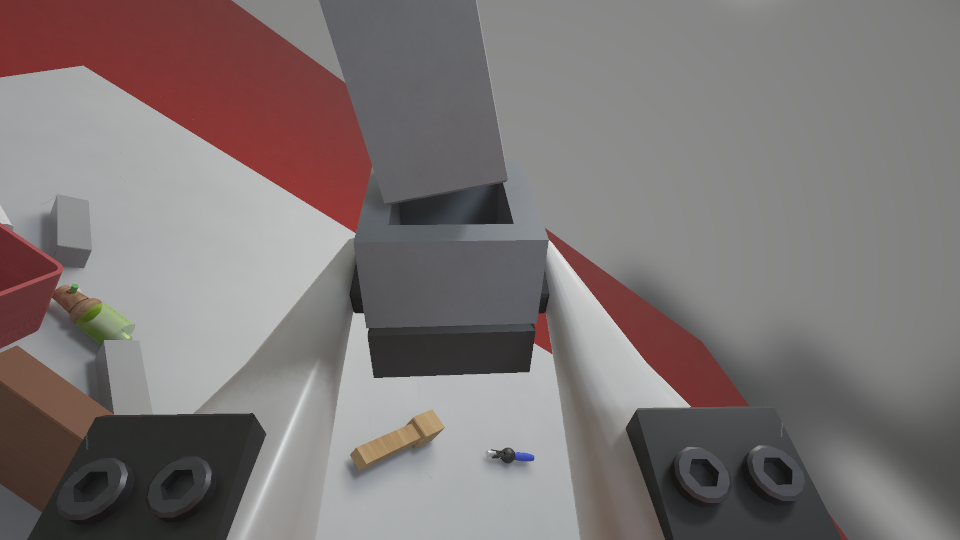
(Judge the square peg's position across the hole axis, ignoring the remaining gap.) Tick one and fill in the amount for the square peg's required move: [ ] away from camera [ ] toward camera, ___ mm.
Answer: Toward camera, 1.2 mm
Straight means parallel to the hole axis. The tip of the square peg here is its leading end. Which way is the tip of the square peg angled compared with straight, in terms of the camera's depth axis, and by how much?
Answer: Toward the camera, 8°
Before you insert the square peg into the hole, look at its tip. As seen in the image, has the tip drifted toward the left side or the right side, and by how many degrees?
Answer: The right side, 13 degrees
